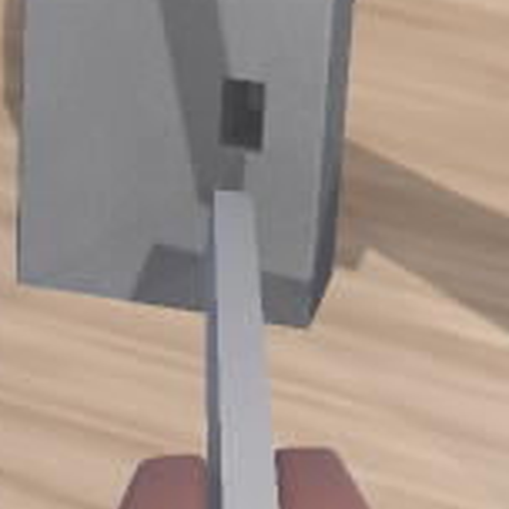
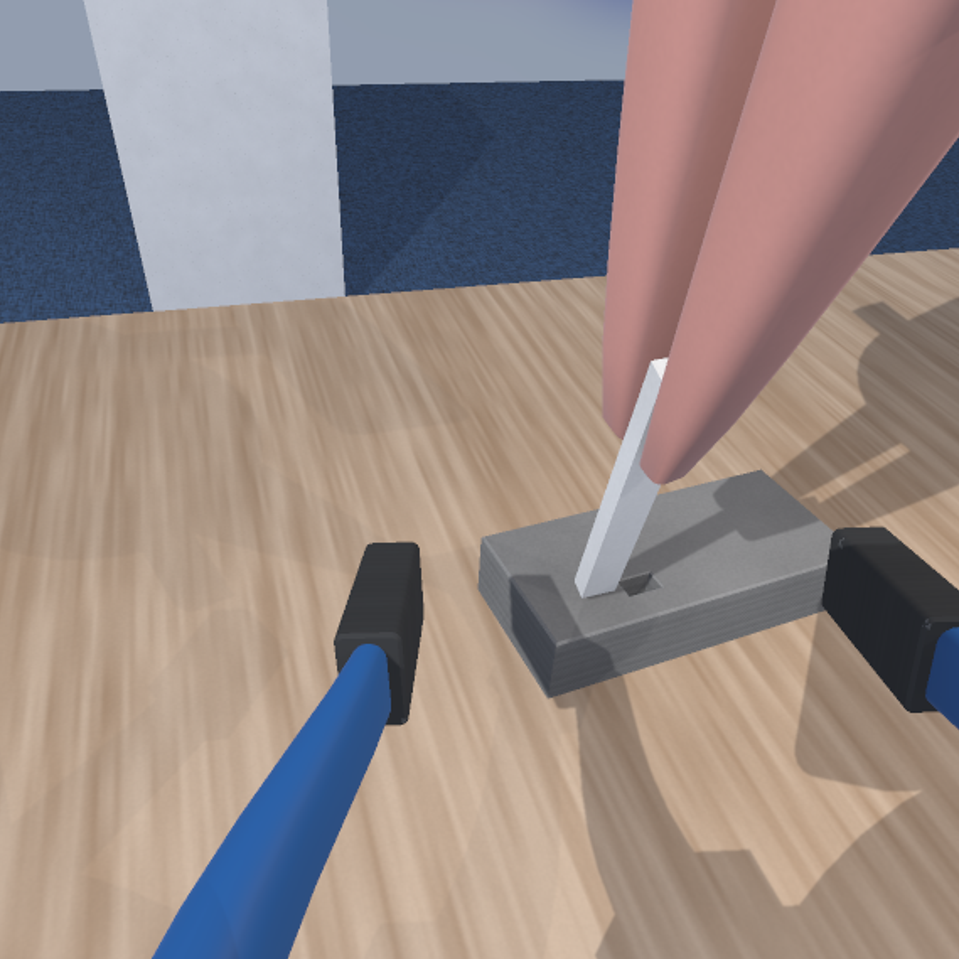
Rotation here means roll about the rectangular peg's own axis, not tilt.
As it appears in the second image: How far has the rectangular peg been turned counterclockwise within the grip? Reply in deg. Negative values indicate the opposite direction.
-10
